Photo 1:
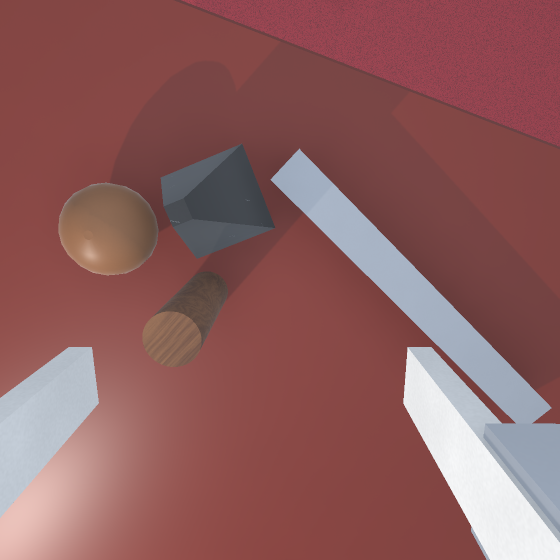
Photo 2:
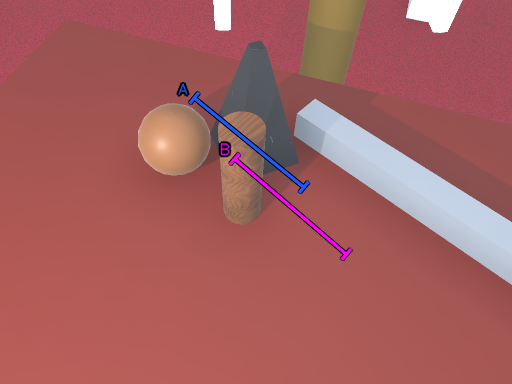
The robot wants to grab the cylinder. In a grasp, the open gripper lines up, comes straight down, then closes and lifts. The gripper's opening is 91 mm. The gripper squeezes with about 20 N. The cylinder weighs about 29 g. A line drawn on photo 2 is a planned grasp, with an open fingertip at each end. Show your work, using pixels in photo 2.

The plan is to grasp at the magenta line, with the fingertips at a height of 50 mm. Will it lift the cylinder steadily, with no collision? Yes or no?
Open fingertips: (234, 158) and (346, 254)
Way in: a finger hits the cylinder at (232, 113).
Answer: No
